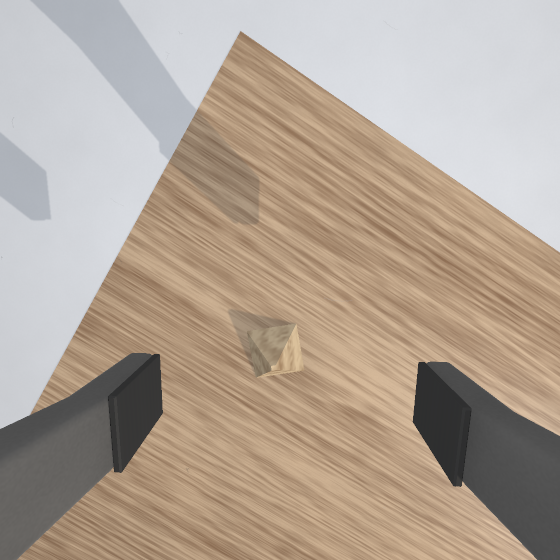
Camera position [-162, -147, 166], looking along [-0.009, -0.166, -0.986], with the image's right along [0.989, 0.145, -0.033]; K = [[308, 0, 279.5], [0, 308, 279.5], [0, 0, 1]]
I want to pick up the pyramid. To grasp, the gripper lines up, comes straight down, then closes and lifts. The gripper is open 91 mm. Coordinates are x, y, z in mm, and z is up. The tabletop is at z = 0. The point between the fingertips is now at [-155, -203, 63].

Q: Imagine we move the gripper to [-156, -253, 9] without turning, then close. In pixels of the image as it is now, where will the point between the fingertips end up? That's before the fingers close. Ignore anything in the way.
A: [272, 420]

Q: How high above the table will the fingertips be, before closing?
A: 9 mm

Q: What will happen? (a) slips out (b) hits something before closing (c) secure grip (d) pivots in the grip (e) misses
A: e

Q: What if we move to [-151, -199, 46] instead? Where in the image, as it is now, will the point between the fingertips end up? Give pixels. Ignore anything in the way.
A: [299, 358]

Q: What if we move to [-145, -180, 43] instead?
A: [318, 316]
